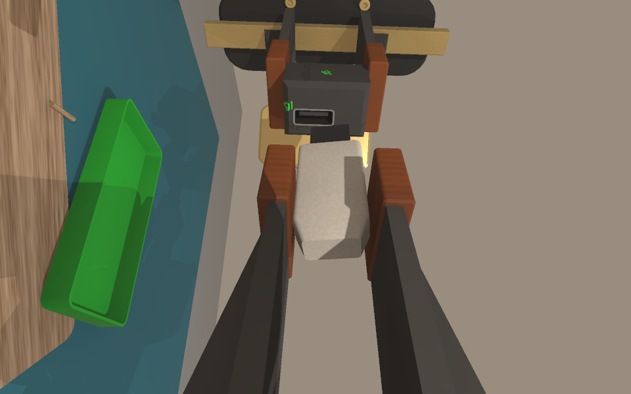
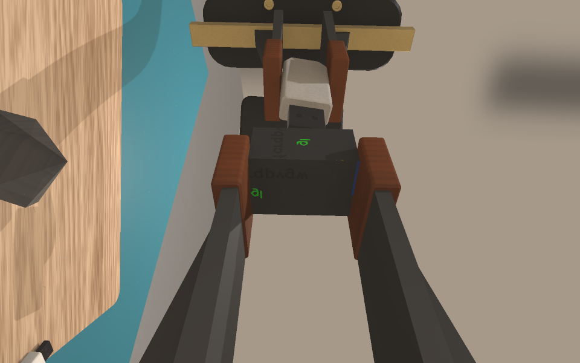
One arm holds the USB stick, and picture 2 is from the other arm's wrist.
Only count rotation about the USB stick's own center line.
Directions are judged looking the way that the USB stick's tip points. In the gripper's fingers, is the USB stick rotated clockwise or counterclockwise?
Counterclockwise
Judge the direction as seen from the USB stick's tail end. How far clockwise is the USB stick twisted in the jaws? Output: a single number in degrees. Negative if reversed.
-8
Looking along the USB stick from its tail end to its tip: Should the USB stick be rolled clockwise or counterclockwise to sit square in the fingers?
Clockwise
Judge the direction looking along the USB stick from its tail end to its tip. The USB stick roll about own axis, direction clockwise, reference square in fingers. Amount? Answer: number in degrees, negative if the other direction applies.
-8
